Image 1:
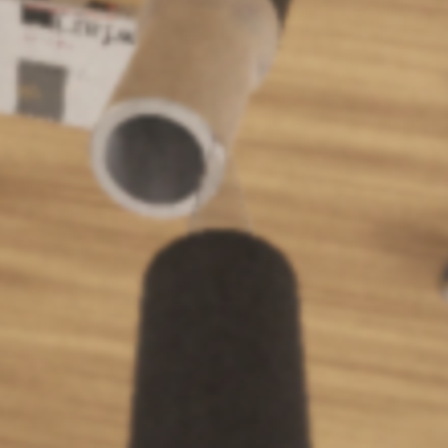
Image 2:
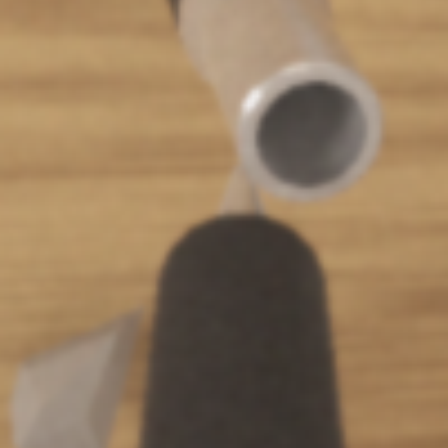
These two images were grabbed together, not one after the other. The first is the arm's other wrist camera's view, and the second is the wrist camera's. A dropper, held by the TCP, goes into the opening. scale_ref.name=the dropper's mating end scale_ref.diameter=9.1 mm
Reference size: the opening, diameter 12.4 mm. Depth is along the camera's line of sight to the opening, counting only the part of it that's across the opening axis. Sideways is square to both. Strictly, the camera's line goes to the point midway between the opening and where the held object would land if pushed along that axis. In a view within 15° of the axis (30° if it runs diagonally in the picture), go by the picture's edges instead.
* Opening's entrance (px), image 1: (154, 160)
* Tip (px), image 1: (219, 142)
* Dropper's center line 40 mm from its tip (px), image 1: (219, 418)
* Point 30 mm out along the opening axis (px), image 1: (83, 332)
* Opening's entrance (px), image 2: (311, 134)
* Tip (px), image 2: (241, 172)
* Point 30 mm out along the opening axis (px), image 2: (389, 294)
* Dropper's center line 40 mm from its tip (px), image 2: (241, 396)
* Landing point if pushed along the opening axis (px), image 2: (241, 171)
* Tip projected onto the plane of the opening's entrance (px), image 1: (220, 140)

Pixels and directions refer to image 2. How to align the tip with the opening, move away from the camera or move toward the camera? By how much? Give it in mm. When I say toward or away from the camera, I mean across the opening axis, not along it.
0 mm

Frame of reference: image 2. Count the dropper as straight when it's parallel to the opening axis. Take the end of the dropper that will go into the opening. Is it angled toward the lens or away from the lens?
Away from the lens

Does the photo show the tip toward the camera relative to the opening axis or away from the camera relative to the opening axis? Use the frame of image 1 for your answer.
Toward
